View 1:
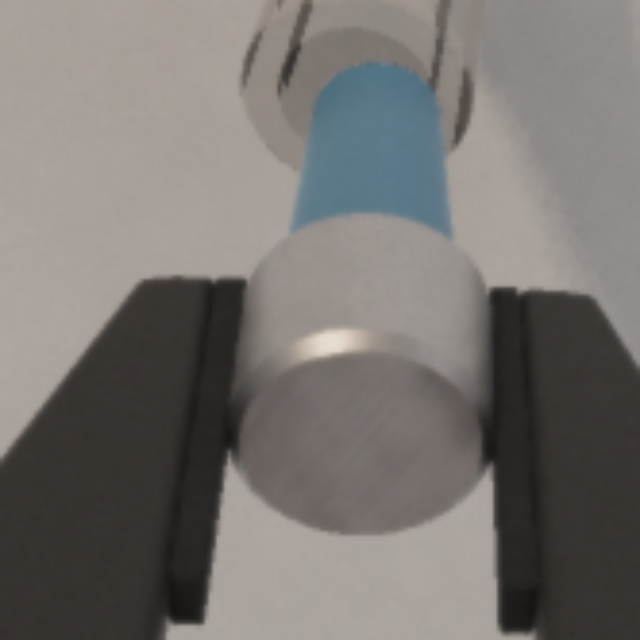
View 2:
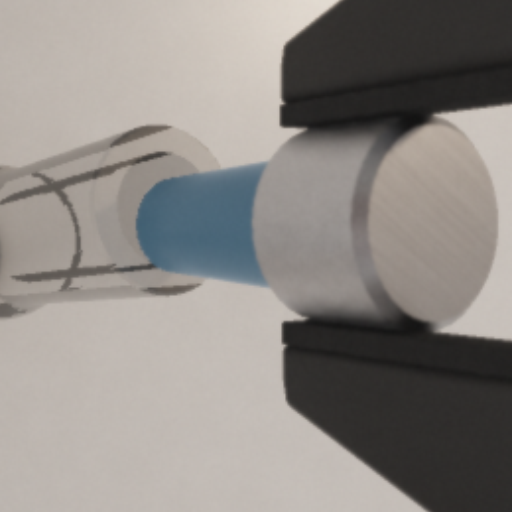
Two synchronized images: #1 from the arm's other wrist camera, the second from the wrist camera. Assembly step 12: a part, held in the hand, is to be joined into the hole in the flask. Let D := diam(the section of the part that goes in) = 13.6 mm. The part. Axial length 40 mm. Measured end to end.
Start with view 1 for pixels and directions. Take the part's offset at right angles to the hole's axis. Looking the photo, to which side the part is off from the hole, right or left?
Right
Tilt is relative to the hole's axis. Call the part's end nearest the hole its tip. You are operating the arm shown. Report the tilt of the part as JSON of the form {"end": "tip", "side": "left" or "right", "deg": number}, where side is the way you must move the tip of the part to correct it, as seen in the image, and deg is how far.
{"end": "tip", "side": "right", "deg": 5}
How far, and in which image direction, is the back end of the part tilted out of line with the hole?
5° to the right
